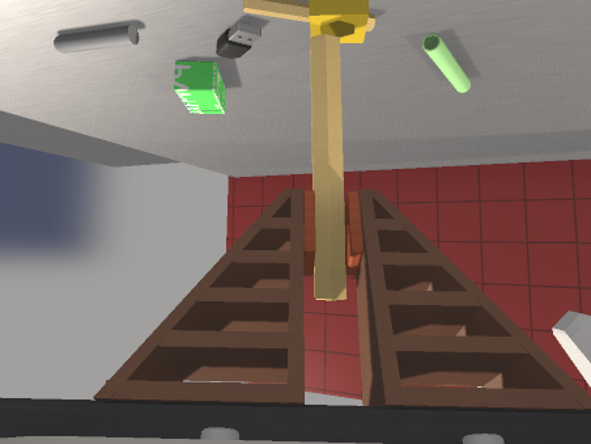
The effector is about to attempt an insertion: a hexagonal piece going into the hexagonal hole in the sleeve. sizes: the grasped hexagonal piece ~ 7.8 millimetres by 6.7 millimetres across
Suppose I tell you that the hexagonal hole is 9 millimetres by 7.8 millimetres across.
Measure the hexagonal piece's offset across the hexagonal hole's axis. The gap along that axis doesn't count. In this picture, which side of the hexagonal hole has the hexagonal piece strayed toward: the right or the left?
It has strayed toward the left.

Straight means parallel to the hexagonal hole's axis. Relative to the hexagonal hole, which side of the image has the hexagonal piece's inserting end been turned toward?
Left

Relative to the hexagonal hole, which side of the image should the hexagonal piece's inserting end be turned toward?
Right
